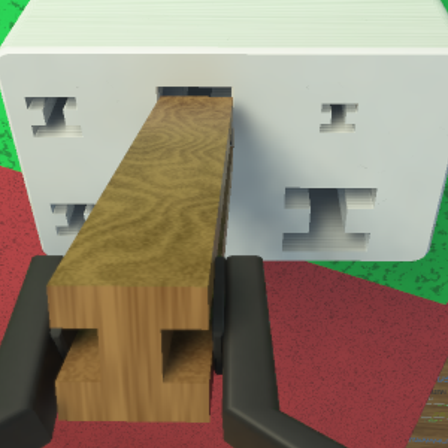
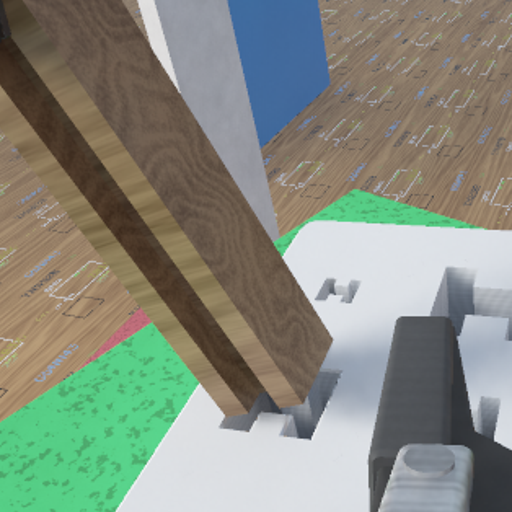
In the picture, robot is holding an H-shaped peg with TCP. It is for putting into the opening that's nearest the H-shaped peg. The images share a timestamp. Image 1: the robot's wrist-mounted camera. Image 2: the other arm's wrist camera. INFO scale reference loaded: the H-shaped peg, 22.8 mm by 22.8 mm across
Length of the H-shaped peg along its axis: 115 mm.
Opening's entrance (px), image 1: x=196, y=118
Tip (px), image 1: x=197, y=131
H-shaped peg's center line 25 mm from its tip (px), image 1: x=189, y=156
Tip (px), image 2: x=281, y=377
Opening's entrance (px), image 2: x=282, y=398
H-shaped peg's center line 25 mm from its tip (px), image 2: x=227, y=300
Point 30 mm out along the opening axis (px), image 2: x=258, y=304
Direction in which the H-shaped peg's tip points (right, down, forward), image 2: [0.41, 0.76, 0.50]
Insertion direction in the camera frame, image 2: [0.08, 0.79, 0.61]
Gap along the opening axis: 6.5 mm
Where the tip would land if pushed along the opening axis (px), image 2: x=286, y=396
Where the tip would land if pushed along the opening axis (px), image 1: x=198, y=119

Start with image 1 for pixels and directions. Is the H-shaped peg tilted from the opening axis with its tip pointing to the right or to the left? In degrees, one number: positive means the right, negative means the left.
3

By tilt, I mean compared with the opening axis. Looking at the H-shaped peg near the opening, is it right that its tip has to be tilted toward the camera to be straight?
Yes

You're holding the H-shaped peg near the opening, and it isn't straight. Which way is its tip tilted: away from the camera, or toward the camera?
away

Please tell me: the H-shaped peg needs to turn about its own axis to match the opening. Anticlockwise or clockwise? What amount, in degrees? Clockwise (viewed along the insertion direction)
0 degrees

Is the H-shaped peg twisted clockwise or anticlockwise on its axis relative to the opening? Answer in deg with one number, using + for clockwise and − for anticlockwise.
0
